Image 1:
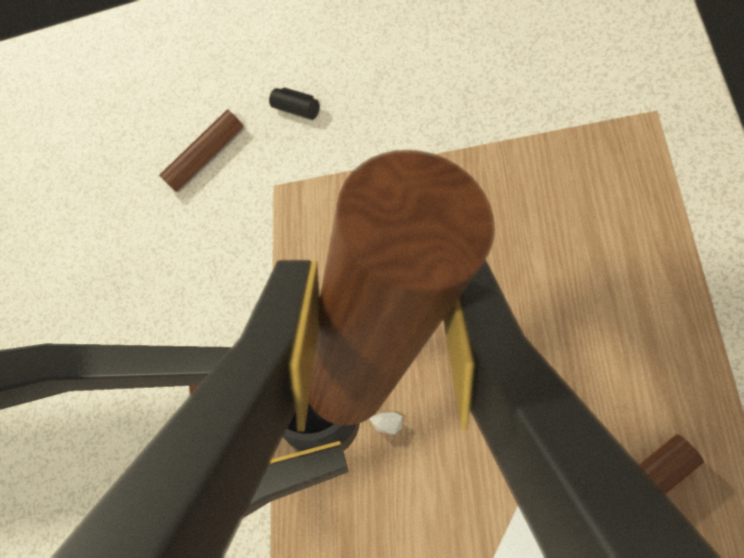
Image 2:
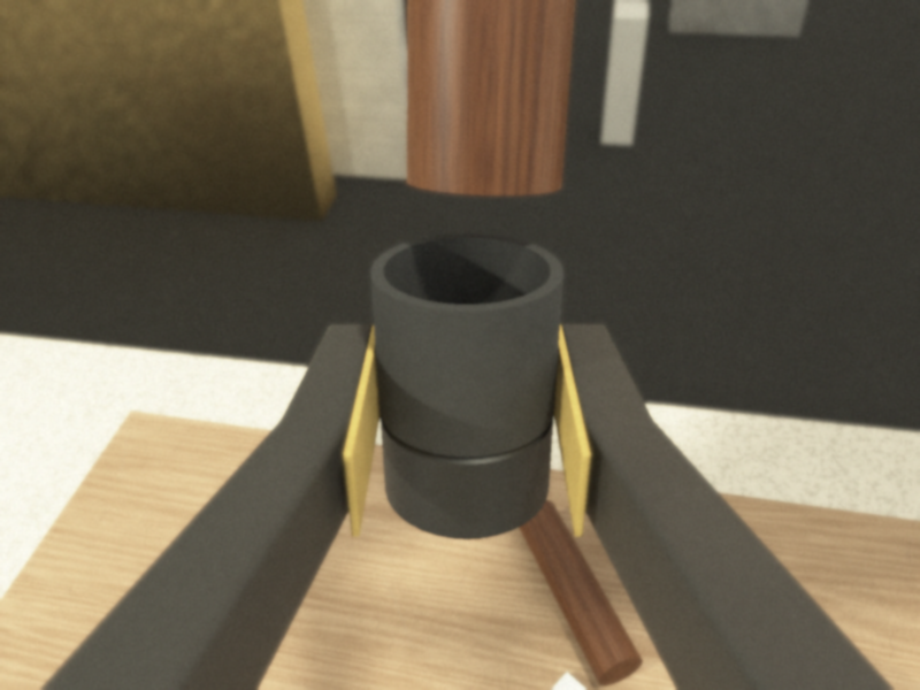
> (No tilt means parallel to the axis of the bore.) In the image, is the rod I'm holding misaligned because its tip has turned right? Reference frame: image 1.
No
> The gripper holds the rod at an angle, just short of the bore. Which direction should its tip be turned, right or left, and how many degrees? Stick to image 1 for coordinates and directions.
Right, 9 degrees
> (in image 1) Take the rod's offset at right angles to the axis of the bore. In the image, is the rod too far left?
No
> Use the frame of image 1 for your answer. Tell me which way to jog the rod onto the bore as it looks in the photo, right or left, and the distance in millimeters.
Left, 10 millimeters
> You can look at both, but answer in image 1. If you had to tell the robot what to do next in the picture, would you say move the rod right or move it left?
I'd say move it left.
